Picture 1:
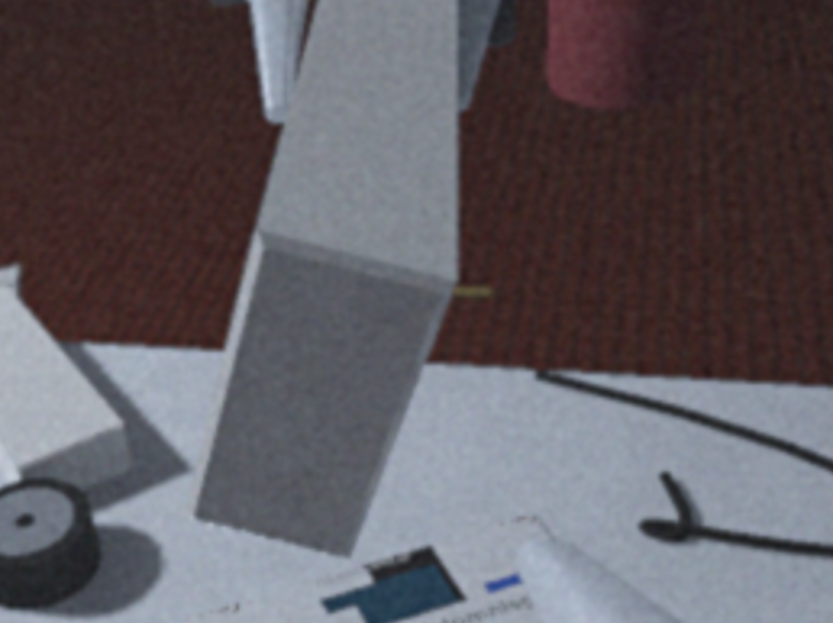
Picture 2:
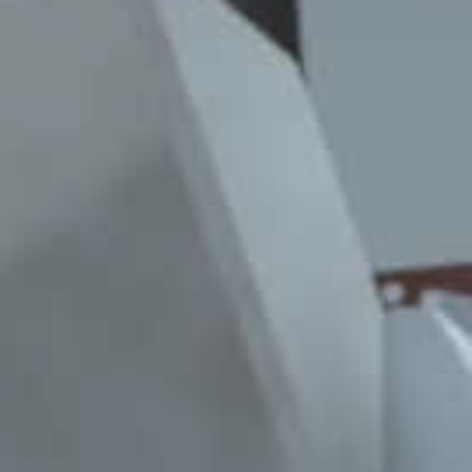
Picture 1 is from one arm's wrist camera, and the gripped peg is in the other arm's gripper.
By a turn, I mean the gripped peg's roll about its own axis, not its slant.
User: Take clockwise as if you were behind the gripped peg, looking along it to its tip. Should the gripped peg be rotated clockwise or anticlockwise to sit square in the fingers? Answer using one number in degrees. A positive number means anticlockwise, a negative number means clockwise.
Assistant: -18.9

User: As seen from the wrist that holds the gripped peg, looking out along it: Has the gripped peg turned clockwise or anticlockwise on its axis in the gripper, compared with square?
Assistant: Anticlockwise

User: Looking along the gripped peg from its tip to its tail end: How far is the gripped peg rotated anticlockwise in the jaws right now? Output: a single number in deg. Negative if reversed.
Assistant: -18.9
